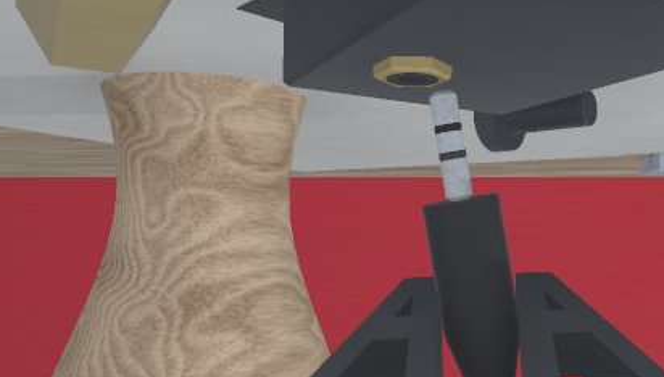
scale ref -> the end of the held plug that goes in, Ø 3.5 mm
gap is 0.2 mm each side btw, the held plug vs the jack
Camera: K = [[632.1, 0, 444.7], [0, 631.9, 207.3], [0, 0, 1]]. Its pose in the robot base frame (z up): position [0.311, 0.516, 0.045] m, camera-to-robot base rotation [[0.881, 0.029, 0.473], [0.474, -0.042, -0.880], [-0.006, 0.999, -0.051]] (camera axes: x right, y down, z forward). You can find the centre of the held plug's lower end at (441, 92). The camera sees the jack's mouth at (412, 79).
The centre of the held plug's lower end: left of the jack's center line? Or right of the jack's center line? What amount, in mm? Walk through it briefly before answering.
Tip at (441, 92), jack at (412, 79)
Gap along the axis ≈ 1.2 mm
Pushed straight in, it lands at (442, 82)
Its miss has a component of 29.5 px right
Scale that way ≈ 7.9 px/mm
Offset = 29.5 / 7.9 = 3.7 mm
Final answer: Right, 3.7 mm

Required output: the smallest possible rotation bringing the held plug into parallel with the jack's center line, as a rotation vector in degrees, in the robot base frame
[-1, -12, 0]

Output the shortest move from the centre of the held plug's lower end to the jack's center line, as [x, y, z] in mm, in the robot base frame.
[-3.9, -0.5, 0.0]

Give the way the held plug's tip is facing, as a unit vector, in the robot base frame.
[-0.21, 0.02, -0.98]

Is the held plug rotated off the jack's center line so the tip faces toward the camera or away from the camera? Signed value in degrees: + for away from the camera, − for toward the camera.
-6

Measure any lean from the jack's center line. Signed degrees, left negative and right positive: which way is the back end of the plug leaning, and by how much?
+10°

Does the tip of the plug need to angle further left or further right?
Further right

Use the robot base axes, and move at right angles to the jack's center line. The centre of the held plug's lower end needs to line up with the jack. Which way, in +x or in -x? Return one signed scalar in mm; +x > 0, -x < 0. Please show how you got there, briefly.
Move right ≈ -3.7 mm, along [0.89, 0.45, 0.00]
Move away from the camera ≈ -1.3 mm, along [0.45, -0.89, 0.00]
x: -3.7 × 0.89 + -1.3 × 0.45 = -3.9 mm
Final answer: -3.9
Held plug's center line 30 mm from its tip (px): (480, 320)
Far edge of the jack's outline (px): (412, 83)
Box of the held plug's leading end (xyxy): [432, 90, 451, 93]
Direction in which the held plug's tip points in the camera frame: [-0.17, -0.98, -0.06]
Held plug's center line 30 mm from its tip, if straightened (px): (440, 328)
